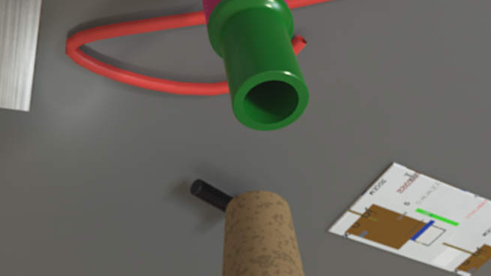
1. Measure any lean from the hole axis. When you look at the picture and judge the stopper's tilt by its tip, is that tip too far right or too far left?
The tip is too far right.
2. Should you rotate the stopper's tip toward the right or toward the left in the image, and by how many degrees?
Toward the left, 5°
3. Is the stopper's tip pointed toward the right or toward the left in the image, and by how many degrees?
Toward the right, 5°
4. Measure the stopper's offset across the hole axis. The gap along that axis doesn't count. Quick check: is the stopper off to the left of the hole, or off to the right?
It's off to the left.
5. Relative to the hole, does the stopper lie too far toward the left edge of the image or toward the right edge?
It lies too far toward the left edge.
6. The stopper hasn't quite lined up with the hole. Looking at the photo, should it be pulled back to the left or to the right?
It should be pulled back to the right.
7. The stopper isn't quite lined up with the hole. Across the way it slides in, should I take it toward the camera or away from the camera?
away
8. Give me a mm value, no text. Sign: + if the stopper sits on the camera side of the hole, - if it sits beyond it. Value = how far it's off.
14
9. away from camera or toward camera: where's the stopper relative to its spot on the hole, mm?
toward camera, 14 mm
